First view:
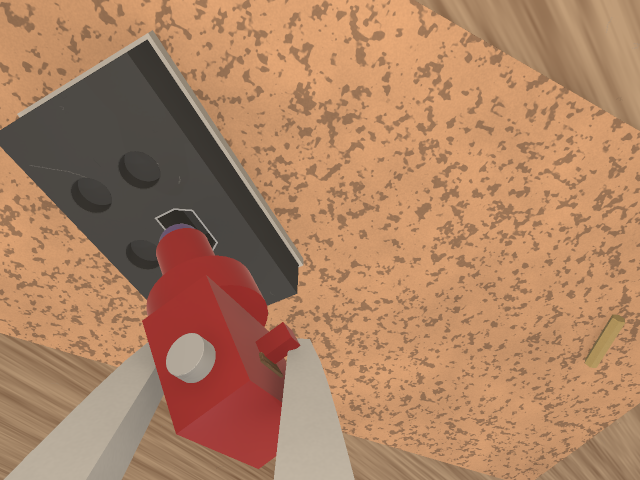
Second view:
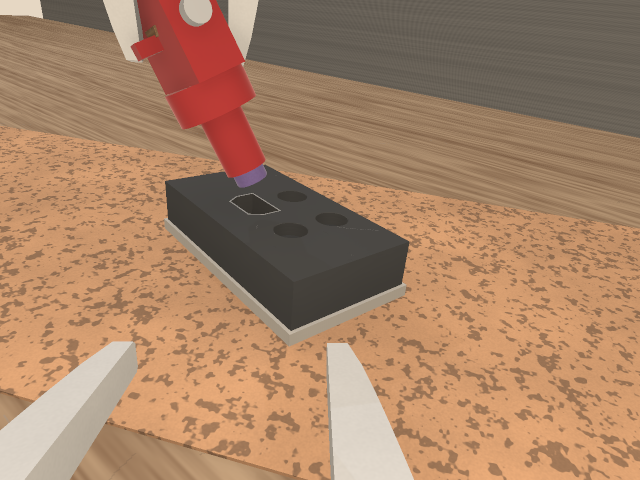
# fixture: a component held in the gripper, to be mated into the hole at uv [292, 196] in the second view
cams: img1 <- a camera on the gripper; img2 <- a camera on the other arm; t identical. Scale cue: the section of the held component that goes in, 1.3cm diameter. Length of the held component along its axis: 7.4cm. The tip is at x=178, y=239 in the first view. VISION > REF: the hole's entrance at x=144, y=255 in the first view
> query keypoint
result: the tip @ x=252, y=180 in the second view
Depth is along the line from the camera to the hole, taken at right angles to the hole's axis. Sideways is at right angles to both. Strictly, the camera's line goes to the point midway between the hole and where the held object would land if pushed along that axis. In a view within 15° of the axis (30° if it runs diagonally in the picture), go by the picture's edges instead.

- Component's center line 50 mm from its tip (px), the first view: x=223, y=350
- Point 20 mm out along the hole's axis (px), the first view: x=126, y=289
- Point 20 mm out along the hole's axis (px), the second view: x=294, y=153
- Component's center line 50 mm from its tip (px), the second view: x=192, y=57
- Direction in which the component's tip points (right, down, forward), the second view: [0.37, 0.83, 0.42]
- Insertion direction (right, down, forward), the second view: [-0.08, 0.88, 0.46]
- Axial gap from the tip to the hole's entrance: 13.6 mm
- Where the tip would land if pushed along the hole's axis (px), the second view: x=252, y=211
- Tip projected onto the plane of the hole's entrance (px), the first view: x=188, y=217
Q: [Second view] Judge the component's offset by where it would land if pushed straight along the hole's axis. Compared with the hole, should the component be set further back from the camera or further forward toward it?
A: Further back
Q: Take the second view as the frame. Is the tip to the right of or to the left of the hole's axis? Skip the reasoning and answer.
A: Left
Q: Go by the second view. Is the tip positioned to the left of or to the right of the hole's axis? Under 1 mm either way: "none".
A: Left
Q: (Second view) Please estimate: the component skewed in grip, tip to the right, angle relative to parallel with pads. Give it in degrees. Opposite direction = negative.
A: 26
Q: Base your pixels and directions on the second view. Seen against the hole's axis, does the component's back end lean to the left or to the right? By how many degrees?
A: Left, 26°
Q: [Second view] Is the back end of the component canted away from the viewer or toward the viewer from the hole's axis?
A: Away
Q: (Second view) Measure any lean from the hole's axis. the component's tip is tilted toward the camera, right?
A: yes
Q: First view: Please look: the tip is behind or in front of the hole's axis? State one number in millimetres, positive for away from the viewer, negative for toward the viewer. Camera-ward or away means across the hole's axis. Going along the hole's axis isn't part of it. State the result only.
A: -23.9
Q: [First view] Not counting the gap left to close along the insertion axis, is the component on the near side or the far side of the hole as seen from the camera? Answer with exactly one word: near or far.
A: near
